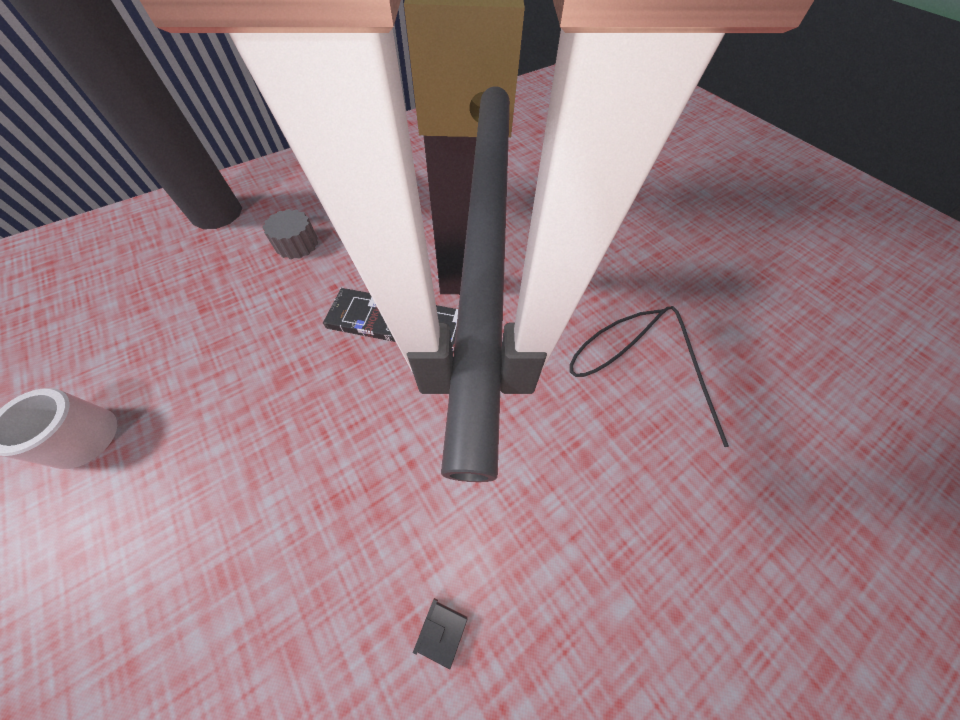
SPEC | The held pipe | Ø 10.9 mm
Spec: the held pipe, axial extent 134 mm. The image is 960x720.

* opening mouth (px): [483, 108]
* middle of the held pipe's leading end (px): [495, 103]
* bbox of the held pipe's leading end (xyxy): [480, 86, 509, 118]
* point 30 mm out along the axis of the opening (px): [484, 151]
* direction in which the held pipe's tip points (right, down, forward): [0.06, -0.88, 0.48]
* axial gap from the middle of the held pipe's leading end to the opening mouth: 11.7 mm
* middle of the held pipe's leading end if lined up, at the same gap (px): [484, 123]
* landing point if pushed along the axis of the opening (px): [494, 87]
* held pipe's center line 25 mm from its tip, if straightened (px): [496, 141]
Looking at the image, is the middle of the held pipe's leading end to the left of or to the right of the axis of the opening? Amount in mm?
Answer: 4.4 mm right
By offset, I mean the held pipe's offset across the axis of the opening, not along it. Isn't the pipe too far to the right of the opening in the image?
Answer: Yes
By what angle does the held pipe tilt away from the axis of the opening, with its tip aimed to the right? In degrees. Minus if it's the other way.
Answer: +4
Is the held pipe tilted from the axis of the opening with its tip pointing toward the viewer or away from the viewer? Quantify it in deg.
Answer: 1 degree toward
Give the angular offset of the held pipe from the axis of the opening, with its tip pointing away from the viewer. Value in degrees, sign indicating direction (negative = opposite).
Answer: -1
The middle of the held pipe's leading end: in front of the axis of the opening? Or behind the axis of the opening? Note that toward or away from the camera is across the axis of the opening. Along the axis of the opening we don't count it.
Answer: in front
